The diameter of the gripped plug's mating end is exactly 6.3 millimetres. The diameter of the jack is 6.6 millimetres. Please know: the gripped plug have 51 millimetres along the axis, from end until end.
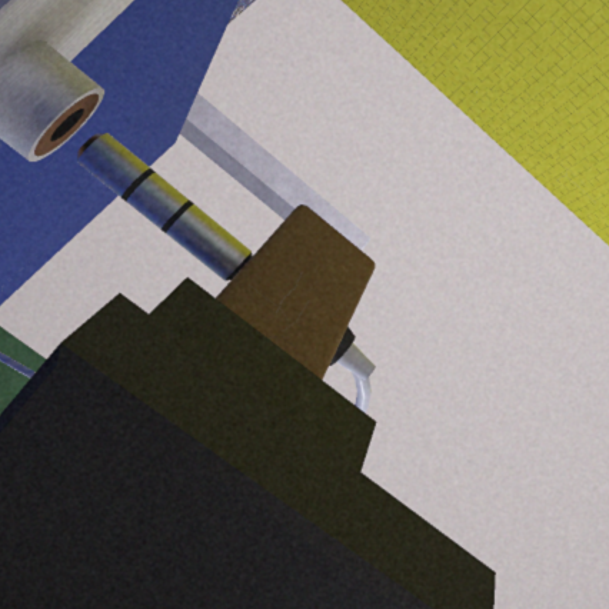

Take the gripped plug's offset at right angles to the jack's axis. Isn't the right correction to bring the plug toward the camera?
Yes
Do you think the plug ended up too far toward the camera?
No
